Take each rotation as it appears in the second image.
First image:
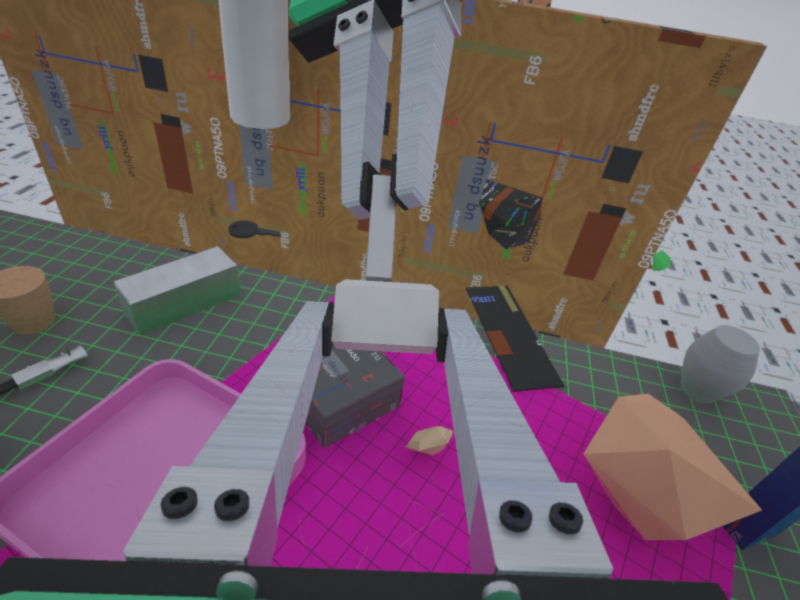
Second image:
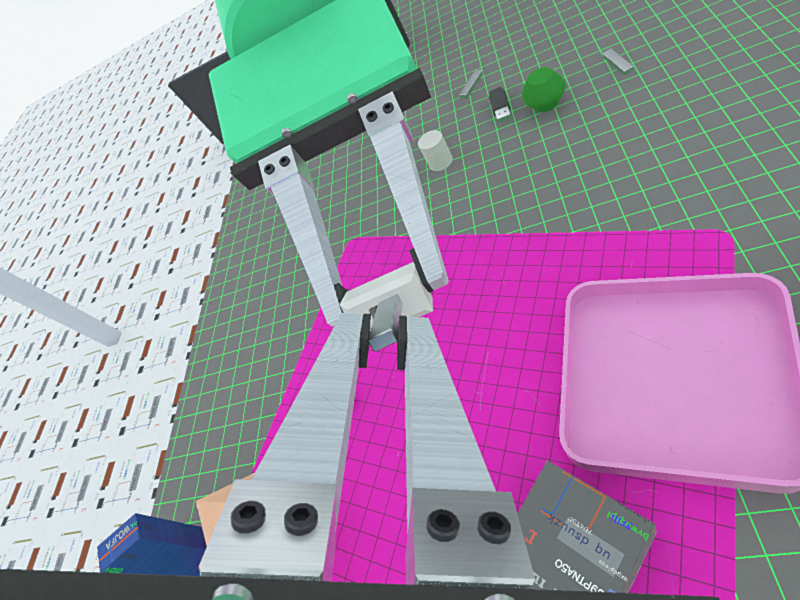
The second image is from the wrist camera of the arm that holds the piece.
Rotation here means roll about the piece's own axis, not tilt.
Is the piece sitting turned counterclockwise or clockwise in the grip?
Counterclockwise

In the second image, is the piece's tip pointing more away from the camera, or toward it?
Away
